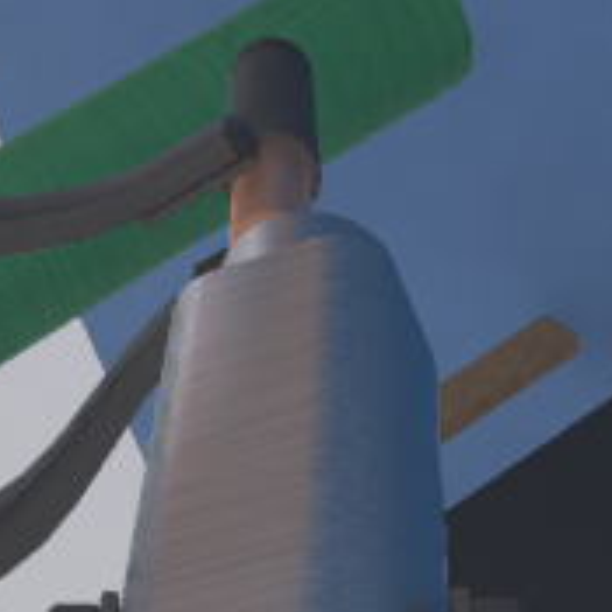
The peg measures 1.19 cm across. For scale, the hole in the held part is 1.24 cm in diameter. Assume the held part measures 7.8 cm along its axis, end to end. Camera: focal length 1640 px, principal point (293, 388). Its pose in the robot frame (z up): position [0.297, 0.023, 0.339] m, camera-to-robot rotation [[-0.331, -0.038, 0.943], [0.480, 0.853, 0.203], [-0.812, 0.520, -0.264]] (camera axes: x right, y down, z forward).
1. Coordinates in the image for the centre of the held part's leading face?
(309, 290)

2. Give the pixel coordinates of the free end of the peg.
(271, 252)

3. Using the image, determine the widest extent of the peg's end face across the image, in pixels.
86 px

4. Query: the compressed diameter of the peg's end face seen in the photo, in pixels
81 px

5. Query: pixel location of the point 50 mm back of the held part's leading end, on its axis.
(293, 545)

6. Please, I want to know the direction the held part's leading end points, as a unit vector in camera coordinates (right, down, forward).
[0.04, -0.59, 0.81]

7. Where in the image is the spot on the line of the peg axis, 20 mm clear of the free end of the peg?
(271, 304)

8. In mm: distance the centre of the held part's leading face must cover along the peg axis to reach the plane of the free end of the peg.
15.5 mm

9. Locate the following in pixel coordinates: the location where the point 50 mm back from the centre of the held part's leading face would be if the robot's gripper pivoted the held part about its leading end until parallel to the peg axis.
(319, 463)

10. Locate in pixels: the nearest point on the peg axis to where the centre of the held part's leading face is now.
(271, 292)

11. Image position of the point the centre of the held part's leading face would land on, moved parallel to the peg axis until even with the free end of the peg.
(306, 250)

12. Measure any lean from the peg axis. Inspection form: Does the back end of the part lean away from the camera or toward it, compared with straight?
The back end leans 12° away from the camera.

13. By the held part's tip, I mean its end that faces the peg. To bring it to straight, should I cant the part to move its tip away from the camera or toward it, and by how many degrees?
Tip away from the camera, 12°

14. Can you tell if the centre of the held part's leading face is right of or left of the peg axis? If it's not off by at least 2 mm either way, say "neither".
Right

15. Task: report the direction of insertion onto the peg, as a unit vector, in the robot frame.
[0.88, -0.17, -0.44]

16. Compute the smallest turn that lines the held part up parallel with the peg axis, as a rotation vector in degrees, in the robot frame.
[3, -8, 9]

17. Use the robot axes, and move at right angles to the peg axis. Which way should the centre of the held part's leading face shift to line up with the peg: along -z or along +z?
+z

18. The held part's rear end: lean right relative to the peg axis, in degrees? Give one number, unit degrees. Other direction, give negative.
-3
